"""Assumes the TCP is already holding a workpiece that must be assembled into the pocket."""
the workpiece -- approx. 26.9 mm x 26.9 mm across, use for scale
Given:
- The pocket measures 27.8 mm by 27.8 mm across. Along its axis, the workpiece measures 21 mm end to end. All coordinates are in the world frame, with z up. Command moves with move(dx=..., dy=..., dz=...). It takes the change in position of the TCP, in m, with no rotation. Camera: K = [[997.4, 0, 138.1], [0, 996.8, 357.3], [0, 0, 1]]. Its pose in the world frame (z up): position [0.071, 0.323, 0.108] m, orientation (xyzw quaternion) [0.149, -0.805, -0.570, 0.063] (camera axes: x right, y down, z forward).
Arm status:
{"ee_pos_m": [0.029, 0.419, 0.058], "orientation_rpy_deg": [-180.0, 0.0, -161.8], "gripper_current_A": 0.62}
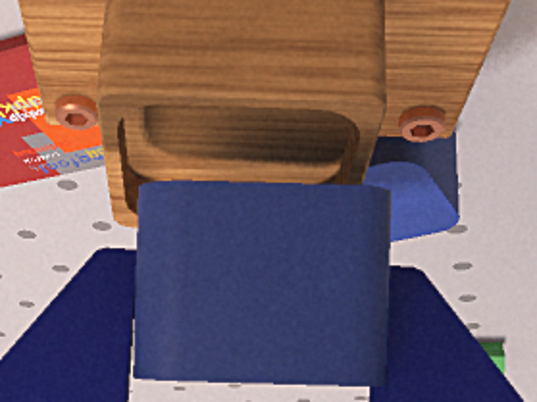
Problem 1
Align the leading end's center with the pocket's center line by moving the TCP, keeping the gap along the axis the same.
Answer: move(dx=0.001, dy=0.006, dz=0.000)
